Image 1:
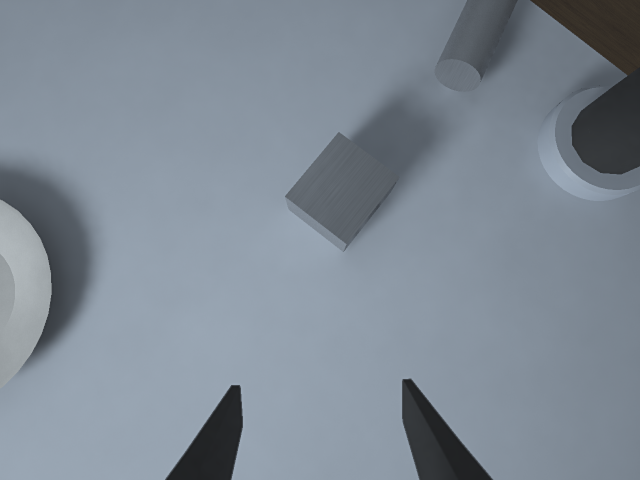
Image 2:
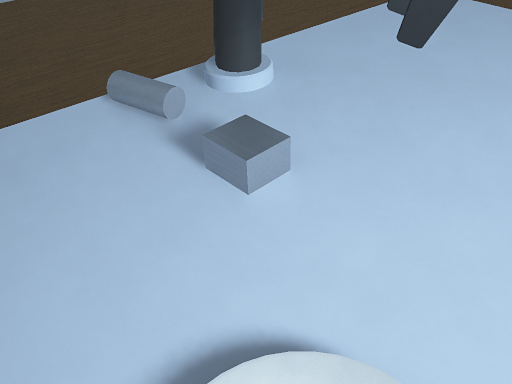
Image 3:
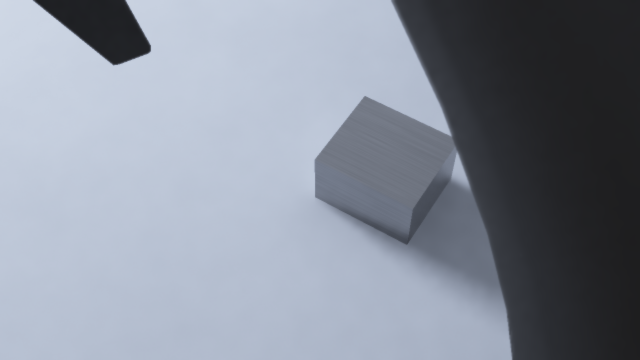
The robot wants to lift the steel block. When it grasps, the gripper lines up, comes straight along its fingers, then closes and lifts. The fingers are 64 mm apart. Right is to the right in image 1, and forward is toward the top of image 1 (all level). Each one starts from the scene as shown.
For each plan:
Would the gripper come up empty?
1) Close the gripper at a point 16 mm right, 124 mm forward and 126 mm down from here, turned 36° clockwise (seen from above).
No
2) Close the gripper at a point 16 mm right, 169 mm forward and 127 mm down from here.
Yes
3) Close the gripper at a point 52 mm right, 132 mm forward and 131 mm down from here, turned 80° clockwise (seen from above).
Yes
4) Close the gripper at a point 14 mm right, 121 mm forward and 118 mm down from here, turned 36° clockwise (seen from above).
No
